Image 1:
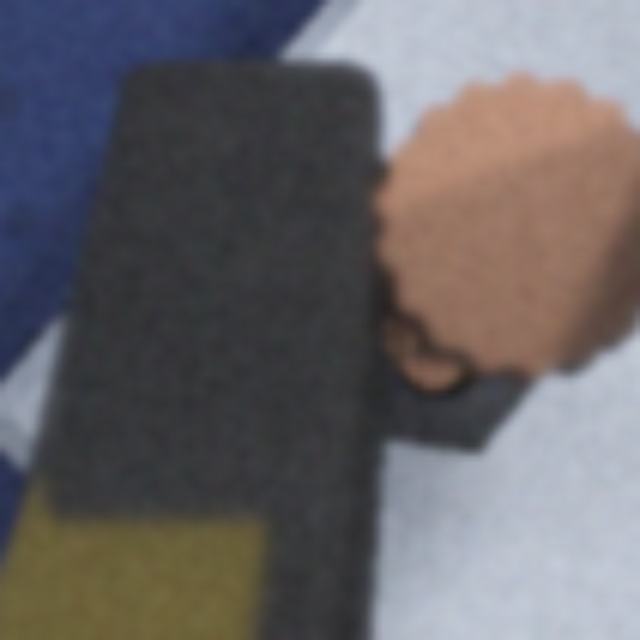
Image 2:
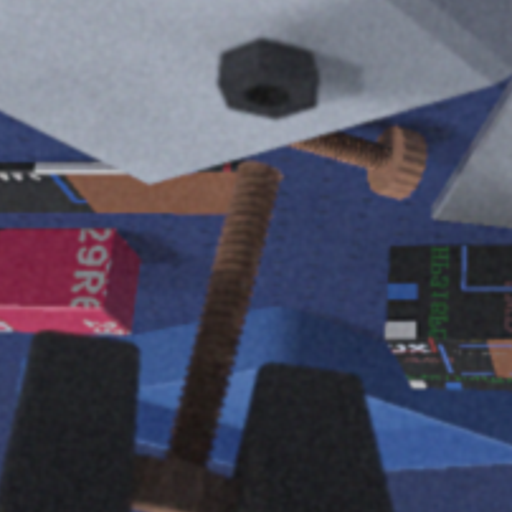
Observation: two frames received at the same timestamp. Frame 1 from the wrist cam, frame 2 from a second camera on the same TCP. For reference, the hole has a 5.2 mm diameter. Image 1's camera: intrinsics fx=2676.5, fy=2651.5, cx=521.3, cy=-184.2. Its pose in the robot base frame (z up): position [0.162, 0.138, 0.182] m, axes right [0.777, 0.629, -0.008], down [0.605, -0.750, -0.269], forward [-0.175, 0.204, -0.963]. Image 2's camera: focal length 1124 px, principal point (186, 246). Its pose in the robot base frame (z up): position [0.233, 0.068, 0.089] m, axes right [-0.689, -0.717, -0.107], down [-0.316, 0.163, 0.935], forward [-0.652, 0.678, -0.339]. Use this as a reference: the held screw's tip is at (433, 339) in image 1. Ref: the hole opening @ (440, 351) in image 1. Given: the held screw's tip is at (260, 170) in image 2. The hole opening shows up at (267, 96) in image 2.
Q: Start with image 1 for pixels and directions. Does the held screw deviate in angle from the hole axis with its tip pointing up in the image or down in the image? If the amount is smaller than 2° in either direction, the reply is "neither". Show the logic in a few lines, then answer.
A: Tip at (433, 339)
30 mm back along its center line: (505, 250)
If it were straight, that would be at (404, 282)
The difference has a component of 33.4 px up in the image
At about 24.13 px/mm, that's 33.4 / 24.13 = 1.4 mm
Its back end leans asin(1.4 / 30) = 3° that way, so its tip points down in the image
So: down
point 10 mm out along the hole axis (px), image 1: (432, 337)
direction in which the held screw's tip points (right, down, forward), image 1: [-0.13, 0.31, 0.94]
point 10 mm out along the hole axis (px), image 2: (259, 179)
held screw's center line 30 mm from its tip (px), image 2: (191, 441)
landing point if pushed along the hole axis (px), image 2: (267, 96)
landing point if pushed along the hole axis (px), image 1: (439, 351)
